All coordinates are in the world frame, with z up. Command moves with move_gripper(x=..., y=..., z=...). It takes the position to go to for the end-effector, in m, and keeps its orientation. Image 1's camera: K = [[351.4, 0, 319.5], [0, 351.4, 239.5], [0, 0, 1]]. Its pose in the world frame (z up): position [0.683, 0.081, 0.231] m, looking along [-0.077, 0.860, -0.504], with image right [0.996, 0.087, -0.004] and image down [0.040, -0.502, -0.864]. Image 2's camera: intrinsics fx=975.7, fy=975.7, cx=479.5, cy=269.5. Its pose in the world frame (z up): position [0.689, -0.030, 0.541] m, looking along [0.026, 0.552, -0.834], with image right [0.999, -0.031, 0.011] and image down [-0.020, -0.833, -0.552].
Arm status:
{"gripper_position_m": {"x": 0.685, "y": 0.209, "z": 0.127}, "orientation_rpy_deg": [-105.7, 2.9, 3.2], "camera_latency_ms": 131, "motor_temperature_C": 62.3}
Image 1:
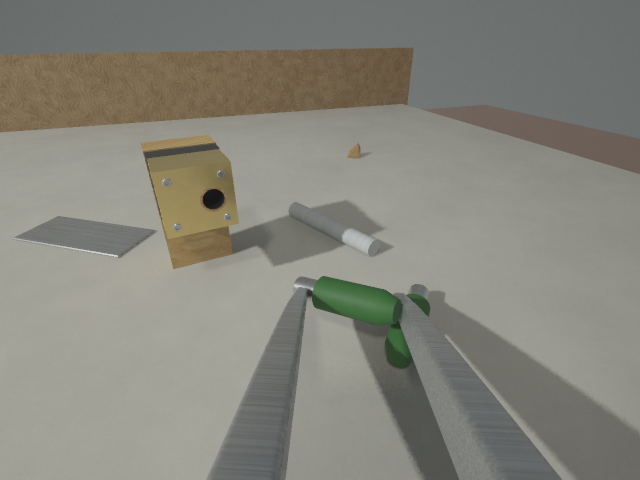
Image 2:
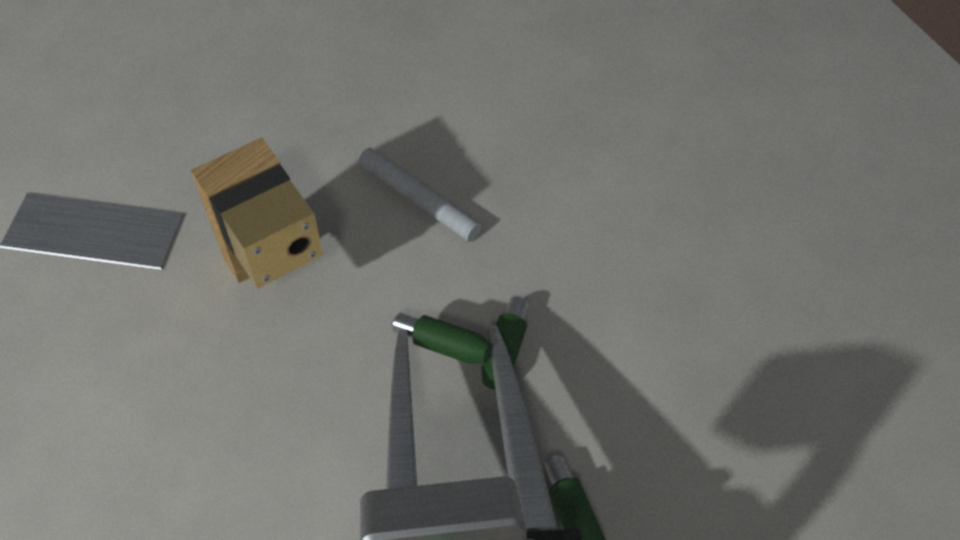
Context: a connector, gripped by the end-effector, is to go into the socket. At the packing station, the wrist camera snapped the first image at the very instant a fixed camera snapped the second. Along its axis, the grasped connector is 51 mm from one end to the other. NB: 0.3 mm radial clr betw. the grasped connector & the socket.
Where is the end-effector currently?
{"x": 0.685, "y": 0.209, "z": 0.127}
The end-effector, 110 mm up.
move_gripper(x=0.685, y=0.209, z=0.237)
